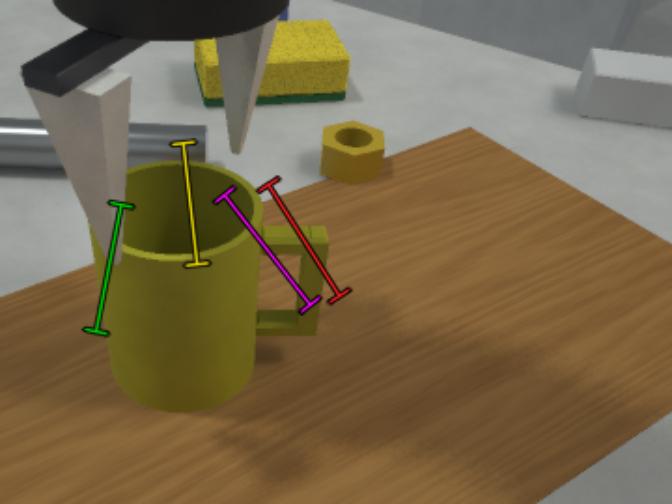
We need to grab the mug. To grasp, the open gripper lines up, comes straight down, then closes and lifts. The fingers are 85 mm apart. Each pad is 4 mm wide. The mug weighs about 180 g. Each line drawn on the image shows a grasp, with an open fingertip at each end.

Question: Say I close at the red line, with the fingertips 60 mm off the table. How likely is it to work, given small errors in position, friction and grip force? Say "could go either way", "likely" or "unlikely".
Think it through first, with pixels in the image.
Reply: Open fingertips: [268, 184] and [339, 295]
Way in: clear.
The fingers overlap it by 13 mm from their tips.
Width at the pads: 11 mm
Once gripped, the pads press on it head-on.
Weight: about 180 g
Center of mass: [194, 299], 51 mm horizontally from the middle of where it's gripped
The pads can hold that.
Answer: likely
